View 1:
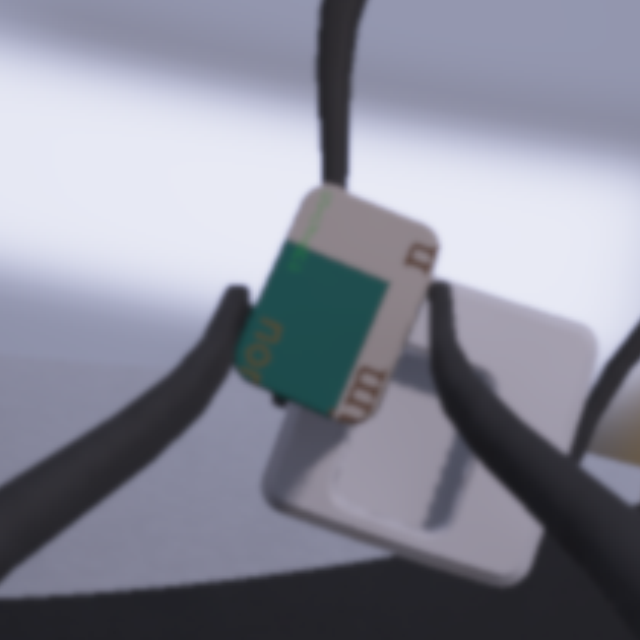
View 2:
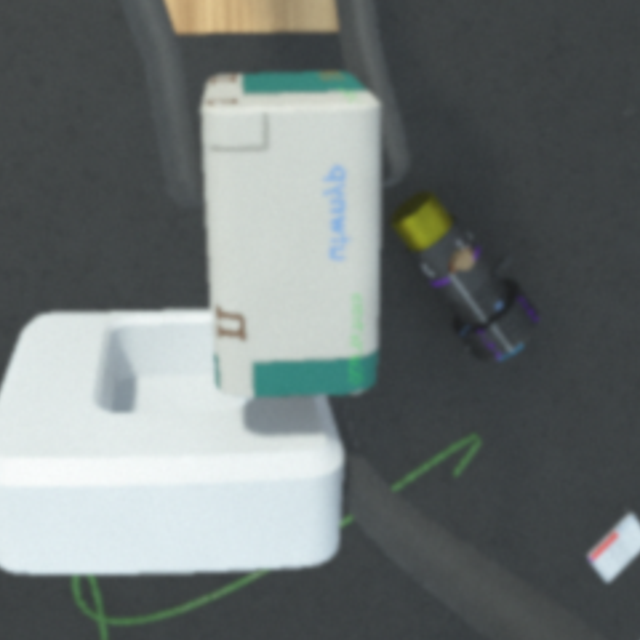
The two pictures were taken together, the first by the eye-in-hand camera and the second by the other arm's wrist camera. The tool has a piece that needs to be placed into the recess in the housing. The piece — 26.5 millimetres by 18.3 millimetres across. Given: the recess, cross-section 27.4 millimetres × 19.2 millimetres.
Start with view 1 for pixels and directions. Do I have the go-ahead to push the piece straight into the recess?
No. Swing the piece's tail end 2° up in the image, pivoting on its leading end. Roll it 3° counterclockwise, as seen from its tail end. Shift the piece 10.0 mm right and 17.2 mm down in the image. Then guide it straight in.
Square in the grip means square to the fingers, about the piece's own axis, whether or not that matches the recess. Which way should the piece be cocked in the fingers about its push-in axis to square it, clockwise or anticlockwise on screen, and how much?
anticlockwise, 24°
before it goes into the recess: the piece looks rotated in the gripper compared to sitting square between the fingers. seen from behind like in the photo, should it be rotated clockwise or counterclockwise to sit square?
counterclockwise
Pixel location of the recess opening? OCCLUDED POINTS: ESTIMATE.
[413, 439]
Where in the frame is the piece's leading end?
[348, 325]
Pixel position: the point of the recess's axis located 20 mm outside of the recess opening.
[415, 438]
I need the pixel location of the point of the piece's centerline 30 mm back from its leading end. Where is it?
[338, 304]
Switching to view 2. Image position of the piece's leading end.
[290, 347]
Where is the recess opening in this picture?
[172, 359]
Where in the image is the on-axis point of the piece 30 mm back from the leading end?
[286, 106]
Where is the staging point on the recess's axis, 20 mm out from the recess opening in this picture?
[166, 224]
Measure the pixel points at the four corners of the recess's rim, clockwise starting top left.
[111, 319], [235, 316], [247, 406], [96, 411]
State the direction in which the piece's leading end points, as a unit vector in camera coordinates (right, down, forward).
[0.03, 0.96, 0.28]
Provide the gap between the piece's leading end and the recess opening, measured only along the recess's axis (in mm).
7.9 mm
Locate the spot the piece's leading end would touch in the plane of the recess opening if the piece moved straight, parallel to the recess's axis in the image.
[289, 402]
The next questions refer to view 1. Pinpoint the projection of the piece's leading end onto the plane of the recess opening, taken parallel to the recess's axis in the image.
[350, 331]
